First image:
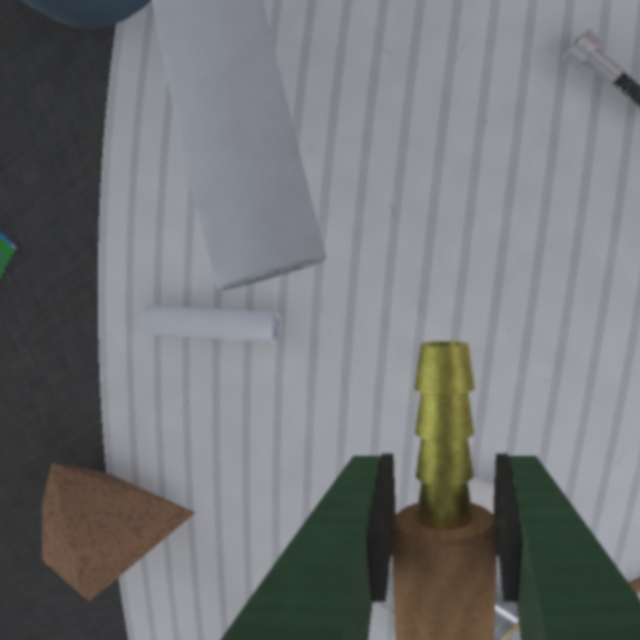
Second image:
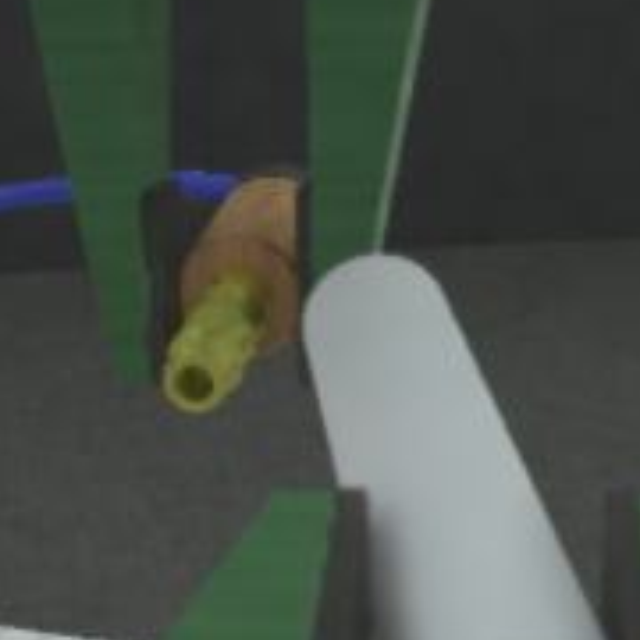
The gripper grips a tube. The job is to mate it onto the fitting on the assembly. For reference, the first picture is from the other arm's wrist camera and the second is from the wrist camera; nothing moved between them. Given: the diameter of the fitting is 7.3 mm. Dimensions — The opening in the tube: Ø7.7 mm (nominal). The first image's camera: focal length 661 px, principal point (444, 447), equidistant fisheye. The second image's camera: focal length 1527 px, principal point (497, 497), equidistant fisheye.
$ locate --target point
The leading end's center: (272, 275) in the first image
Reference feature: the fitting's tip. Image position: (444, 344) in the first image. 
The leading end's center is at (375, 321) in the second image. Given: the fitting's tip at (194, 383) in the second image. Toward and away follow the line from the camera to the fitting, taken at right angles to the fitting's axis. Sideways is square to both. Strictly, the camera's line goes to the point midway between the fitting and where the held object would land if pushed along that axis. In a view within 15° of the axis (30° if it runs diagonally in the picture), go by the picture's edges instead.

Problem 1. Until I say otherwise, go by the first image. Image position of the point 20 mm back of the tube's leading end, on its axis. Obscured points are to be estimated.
(228, 98)
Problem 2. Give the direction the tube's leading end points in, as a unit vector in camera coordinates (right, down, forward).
[0.24, 0.93, 0.26]
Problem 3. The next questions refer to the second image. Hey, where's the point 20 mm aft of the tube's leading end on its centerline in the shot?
(414, 432)
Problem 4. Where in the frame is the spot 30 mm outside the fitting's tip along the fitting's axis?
(110, 546)
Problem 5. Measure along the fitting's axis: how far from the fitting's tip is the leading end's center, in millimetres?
9 mm
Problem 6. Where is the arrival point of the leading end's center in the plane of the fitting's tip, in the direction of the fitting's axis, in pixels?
(386, 283)
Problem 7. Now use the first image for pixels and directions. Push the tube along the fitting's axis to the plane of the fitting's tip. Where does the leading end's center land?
(276, 360)
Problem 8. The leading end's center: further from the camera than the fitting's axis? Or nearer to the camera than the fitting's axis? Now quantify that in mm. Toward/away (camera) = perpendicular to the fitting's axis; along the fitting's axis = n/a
8 mm nearer
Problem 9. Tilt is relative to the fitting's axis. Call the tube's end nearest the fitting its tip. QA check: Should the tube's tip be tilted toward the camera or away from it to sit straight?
The tip should be tilted 4° away from the camera.
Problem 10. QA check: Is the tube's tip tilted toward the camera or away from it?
The tip is tilted 4° toward the camera.
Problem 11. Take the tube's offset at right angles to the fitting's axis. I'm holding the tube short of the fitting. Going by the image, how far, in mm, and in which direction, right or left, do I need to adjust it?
19 mm, right
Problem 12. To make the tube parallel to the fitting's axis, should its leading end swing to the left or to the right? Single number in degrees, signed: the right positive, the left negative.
-13
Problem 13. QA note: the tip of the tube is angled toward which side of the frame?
Right
